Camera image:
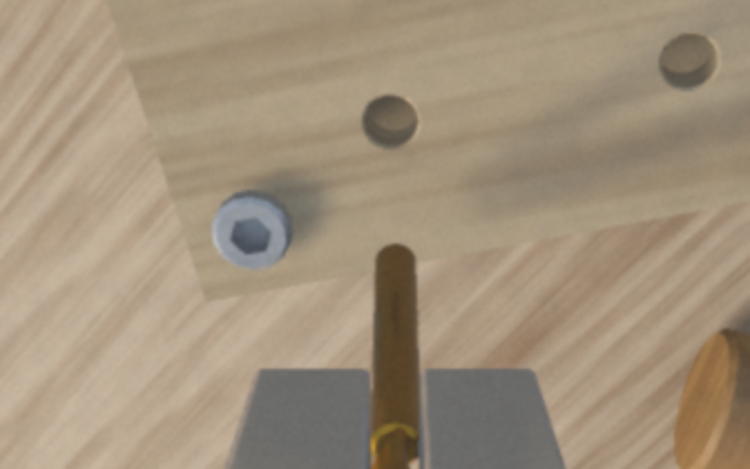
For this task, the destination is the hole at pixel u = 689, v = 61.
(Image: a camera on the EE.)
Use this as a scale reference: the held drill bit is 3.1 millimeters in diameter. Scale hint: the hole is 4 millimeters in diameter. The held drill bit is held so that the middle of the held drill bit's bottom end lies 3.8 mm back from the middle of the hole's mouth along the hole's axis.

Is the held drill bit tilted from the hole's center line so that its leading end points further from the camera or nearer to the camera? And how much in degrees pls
Further, 0.6 deg
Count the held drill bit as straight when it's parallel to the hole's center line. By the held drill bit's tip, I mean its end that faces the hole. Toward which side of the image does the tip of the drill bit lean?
Left
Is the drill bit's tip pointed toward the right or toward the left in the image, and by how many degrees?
Toward the left, 3.4°
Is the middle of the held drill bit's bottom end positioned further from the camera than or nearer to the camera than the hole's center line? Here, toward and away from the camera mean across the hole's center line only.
Further
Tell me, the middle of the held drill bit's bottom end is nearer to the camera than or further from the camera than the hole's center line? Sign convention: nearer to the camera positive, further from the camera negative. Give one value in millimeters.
-11.8
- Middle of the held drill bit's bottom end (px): (395,260)
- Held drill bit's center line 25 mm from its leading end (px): (395,441)
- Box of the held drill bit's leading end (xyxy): [374, 242, 416, 279]
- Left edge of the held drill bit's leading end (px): (374,263)
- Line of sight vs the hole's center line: 19.9 deg
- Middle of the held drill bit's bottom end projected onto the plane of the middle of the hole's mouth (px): (398,238)
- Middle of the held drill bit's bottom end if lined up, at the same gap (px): (696,80)
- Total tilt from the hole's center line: 3.4 deg
